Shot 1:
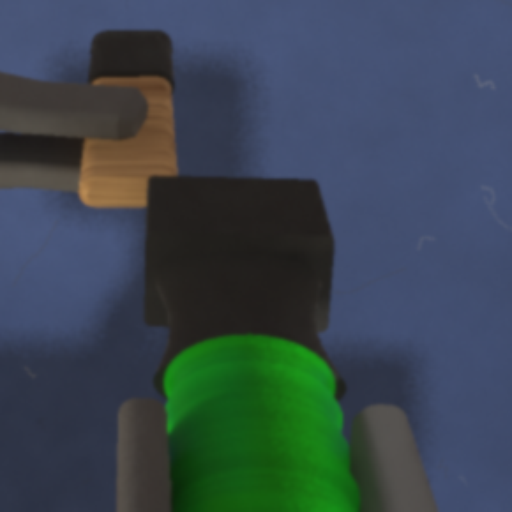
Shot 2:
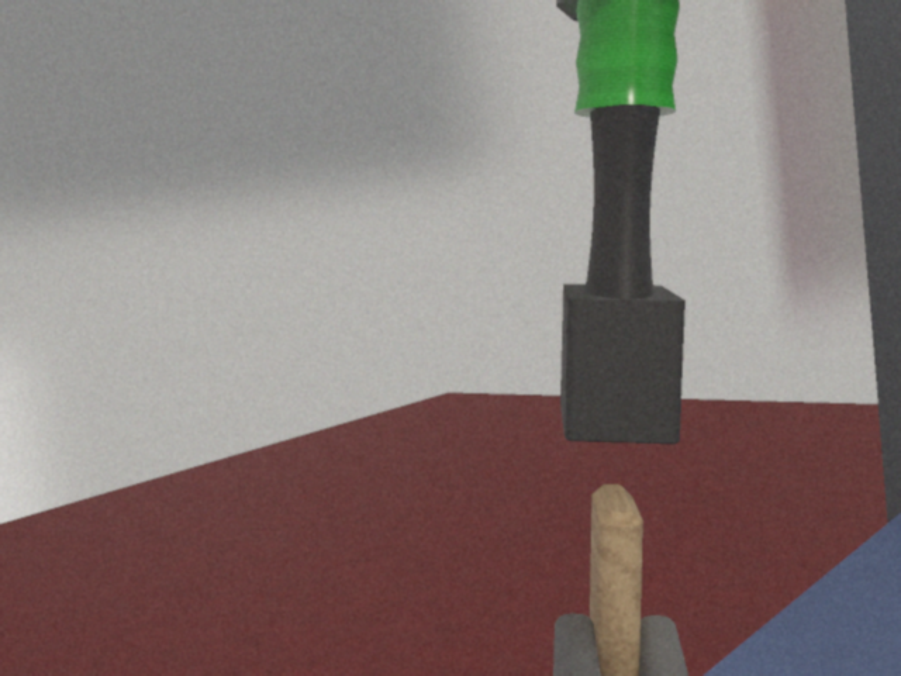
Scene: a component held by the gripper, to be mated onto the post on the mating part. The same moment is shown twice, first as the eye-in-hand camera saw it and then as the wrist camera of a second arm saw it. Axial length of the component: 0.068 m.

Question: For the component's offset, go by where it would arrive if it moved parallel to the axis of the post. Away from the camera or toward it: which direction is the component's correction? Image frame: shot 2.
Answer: Toward the camera.

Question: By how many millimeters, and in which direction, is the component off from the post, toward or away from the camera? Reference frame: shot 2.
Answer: 14.3 mm away from the camera

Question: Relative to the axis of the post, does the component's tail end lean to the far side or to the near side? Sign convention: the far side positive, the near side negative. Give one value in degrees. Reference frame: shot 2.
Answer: -1

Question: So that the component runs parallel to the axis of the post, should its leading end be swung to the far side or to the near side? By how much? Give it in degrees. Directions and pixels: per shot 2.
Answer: 1 degree to the near side

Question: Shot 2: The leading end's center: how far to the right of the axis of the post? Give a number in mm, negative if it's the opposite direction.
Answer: -0.4

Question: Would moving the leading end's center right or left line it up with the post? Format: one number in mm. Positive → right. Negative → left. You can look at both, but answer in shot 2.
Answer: 0.4

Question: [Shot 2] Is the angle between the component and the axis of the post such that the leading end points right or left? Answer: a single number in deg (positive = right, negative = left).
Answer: -1

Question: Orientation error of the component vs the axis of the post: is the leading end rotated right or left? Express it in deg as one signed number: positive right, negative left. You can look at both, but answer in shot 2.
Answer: -1

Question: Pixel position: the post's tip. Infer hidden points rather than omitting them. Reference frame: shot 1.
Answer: [128, 195]

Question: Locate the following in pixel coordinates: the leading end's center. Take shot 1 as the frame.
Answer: [230, 221]

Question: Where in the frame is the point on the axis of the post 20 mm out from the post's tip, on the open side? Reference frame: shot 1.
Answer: [127, 260]

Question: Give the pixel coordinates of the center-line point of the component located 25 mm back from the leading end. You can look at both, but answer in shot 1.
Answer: [241, 314]

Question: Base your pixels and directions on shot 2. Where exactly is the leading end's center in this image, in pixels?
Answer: [614, 421]

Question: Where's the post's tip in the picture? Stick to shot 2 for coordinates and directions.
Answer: [616, 497]

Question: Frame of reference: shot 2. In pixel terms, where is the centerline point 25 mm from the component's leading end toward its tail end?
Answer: [620, 230]

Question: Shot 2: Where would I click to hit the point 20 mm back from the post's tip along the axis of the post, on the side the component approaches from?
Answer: [619, 328]

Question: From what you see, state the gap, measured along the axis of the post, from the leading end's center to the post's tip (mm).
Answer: 6.2

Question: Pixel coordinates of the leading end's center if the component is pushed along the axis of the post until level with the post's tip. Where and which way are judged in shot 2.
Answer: [613, 467]

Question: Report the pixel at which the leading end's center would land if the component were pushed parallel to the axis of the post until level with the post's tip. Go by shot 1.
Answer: [227, 202]
